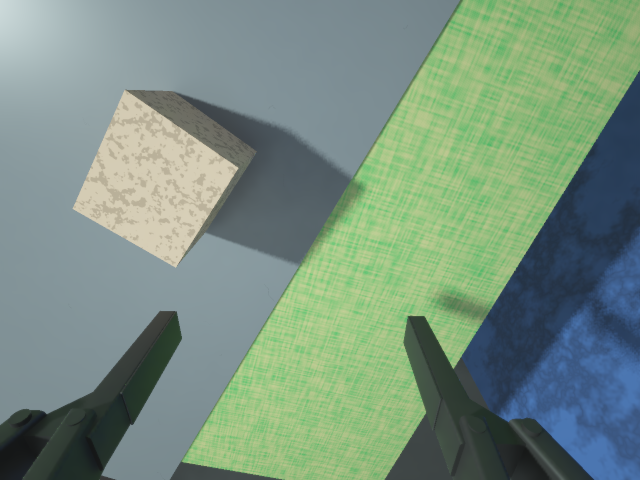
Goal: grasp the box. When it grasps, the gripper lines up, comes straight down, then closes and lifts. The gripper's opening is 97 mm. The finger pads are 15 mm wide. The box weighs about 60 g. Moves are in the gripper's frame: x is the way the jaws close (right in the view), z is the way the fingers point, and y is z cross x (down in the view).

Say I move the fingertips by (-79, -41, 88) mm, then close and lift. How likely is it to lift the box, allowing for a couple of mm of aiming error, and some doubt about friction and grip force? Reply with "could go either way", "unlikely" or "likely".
likely

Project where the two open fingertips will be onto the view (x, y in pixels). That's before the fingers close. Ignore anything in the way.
(99, 177) and (254, 180)
